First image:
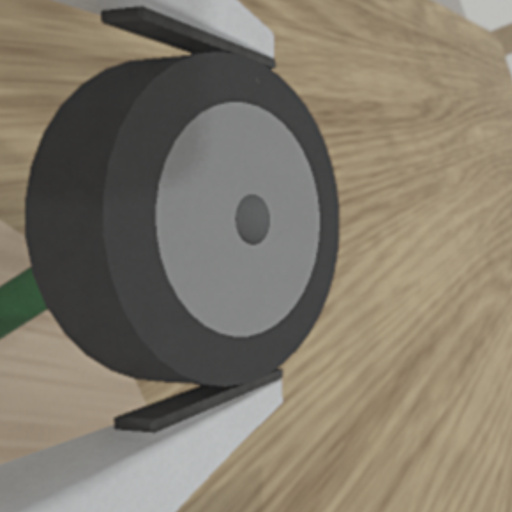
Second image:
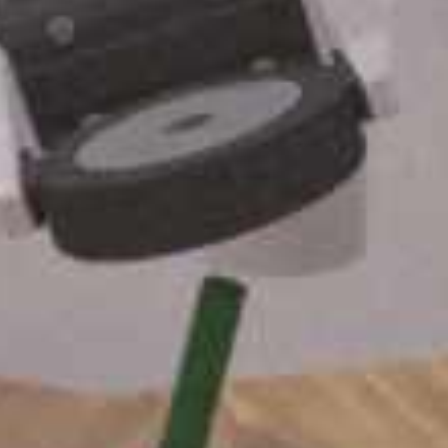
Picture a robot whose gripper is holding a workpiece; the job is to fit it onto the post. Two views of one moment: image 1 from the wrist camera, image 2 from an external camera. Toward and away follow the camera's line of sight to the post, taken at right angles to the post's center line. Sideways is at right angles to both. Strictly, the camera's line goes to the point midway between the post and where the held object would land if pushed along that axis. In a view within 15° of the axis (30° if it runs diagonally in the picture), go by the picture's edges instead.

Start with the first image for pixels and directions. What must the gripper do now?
Tilt the workpiece's tail end 24 degrees up in the image and 19 degrees farther from the camera, pivoting on its leading end. Shift the workpiece 3.6 mm up in the image and 4.5 mm farther from the camera. Then slide it straight on.
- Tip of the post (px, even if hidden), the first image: x=121, y=235
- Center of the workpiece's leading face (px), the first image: x=187, y=220
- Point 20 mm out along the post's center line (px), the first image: x=213, y=176
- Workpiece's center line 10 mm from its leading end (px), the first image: x=238, y=219
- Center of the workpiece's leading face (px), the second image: x=212, y=197
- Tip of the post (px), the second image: x=224, y=285
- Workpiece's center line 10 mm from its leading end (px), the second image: x=193, y=139
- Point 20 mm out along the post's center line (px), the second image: x=253, y=173
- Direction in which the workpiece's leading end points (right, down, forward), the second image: [0.28, 0.91, 0.31]
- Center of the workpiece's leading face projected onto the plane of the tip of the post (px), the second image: x=192, y=273
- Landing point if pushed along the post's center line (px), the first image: x=122, y=261
